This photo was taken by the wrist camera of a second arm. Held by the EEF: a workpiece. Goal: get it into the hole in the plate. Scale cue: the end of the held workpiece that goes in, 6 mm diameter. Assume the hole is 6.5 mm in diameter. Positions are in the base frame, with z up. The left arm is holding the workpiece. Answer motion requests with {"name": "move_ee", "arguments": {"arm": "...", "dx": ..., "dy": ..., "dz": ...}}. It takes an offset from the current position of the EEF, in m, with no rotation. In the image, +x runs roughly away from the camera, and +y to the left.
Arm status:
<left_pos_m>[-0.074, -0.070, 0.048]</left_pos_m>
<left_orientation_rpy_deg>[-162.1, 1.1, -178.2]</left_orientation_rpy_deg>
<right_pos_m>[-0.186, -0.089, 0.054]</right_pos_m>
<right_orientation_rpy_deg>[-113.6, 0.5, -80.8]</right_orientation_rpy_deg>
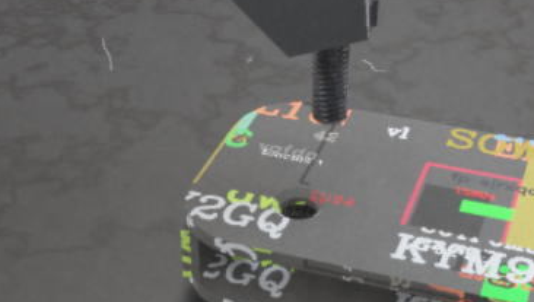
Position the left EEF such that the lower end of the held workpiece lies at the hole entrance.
{"name": "move_ee", "arguments": {"arm": "left", "dx": -0.001, "dy": 0.005, "dz": -0.017}}
